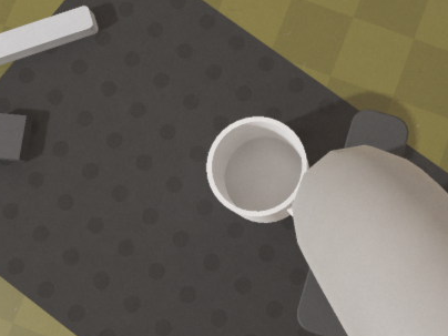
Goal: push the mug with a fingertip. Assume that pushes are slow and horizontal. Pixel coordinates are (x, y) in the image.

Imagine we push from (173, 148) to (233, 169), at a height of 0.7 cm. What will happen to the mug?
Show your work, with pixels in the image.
In the image, it goes mostly right.
The center of mass is at (267, 178). Projected to the push's height, it's at (270, 182).
The push's line passes through the center of mass.
Pushing right, through the center of mass, slides it with almost no turn.
Answer: It slides along with almost no turn.
